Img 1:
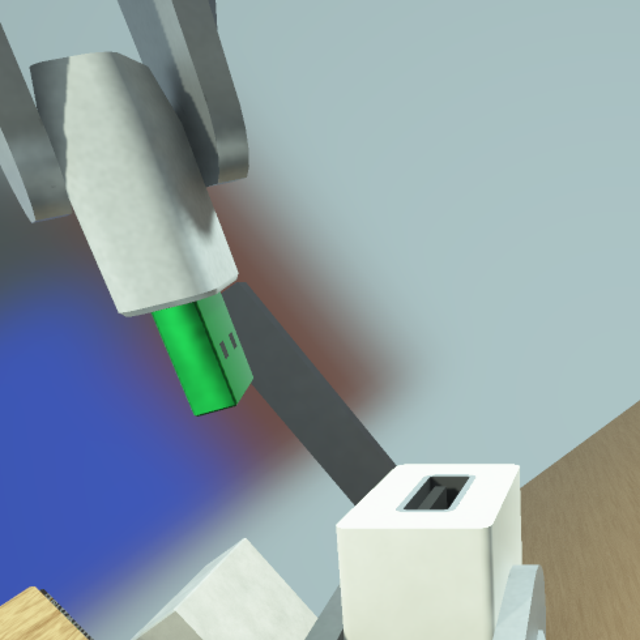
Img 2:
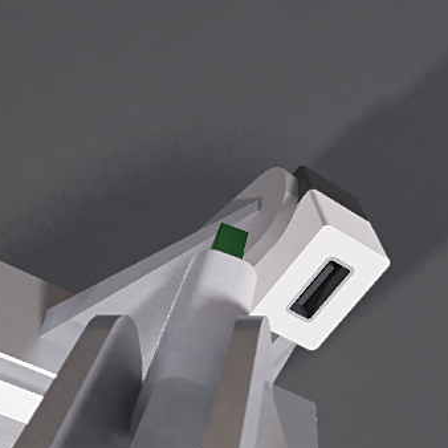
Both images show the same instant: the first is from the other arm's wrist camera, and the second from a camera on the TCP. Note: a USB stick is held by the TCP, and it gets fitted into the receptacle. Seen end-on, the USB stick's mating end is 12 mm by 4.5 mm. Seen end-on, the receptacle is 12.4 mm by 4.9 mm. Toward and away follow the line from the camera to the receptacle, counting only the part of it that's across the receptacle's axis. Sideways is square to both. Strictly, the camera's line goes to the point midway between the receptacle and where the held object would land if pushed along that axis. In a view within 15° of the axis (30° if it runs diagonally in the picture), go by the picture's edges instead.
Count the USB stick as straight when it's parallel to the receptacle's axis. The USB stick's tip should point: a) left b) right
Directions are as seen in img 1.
a
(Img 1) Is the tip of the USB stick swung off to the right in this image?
Yes.
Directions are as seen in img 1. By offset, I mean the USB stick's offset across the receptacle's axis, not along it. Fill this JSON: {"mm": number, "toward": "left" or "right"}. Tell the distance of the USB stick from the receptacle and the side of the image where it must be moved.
{"mm": 22, "toward": "right"}
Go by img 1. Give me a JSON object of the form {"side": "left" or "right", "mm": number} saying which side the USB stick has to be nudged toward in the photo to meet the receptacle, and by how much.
{"side": "right", "mm": 22}
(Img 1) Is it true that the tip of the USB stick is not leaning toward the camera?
Yes
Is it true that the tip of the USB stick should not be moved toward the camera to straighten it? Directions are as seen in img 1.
No
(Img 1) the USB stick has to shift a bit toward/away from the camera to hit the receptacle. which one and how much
toward, 10 mm
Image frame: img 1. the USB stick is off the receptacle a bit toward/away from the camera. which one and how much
away, 10 mm
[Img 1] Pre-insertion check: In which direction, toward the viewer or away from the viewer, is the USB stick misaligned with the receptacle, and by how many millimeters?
Away from the viewer, 10 mm
